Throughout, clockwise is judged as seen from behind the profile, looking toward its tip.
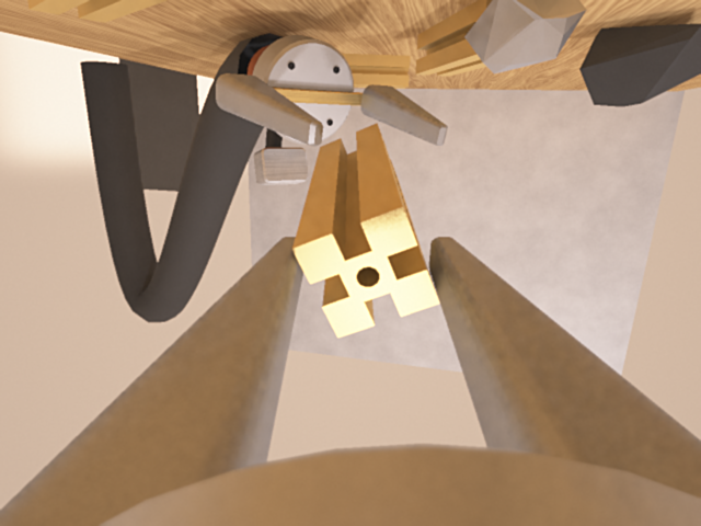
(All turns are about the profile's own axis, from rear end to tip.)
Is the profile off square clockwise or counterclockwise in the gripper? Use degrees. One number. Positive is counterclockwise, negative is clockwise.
22
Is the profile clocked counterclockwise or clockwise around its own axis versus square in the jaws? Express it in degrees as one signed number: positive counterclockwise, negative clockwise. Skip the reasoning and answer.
22
